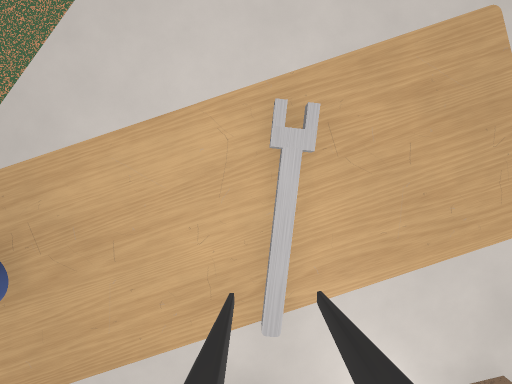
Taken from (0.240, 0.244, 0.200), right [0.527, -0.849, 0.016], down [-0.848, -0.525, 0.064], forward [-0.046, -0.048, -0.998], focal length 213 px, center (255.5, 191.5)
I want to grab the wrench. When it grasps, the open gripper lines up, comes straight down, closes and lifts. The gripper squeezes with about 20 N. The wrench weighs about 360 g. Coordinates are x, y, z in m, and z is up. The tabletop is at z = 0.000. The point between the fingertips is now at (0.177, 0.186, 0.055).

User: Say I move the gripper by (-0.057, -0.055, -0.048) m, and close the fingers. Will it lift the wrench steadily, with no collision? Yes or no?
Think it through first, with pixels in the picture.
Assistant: Open fingertips: (256, 348) and (316, 347)
Their height above the table: 0.007 m
Way in: clear.
Between the pads: nothing. They close 0.009 m to the side of it.
Answer: No

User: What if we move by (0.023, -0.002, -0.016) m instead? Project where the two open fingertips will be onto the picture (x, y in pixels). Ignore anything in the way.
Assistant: (253, 263) and (328, 261)

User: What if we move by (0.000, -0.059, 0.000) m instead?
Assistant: (304, 339) and (385, 338)

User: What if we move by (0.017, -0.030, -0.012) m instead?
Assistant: (281, 290) and (357, 289)
